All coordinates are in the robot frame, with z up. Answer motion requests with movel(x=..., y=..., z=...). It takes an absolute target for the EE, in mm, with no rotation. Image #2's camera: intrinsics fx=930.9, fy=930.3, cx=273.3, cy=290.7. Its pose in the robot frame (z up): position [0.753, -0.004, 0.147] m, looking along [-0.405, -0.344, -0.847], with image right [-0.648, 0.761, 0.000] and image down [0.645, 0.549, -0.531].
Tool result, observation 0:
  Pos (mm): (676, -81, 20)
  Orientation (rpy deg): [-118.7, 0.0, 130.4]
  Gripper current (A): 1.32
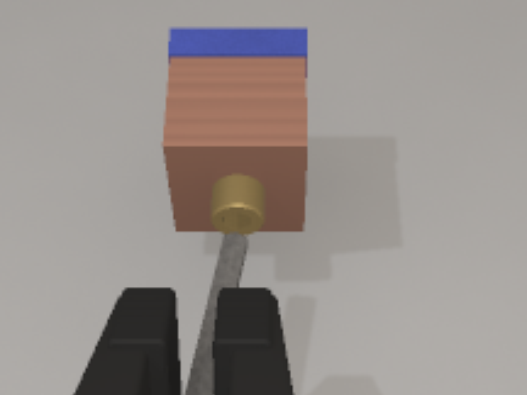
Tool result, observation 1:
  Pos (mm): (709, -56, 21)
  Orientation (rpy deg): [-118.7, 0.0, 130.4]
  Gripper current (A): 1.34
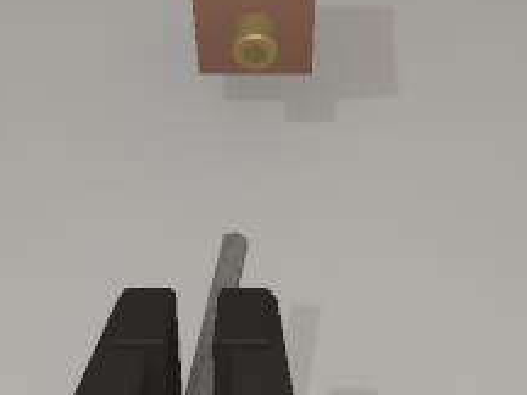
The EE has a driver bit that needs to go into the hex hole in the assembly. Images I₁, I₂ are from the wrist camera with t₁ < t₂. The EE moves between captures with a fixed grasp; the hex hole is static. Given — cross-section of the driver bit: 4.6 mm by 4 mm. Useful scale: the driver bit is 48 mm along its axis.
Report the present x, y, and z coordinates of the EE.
(709, -56, 21)

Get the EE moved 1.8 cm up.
movel(x=709, y=-56, z=39)
